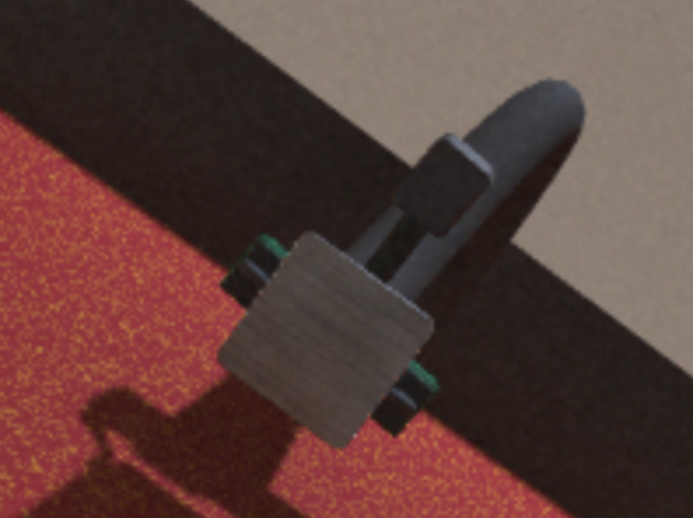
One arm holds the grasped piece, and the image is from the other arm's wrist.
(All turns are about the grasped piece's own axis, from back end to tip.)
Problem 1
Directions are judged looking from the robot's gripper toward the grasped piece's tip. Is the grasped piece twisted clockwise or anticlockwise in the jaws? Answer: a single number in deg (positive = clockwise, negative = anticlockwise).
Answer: 5
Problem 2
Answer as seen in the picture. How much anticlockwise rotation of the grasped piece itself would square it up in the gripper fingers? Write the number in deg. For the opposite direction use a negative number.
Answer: -5
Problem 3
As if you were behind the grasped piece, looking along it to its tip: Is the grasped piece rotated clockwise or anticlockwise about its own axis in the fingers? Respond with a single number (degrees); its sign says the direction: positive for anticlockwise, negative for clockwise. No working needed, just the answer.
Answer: -5
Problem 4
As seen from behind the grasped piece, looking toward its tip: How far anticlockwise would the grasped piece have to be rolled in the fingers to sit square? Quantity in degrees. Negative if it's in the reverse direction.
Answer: 5
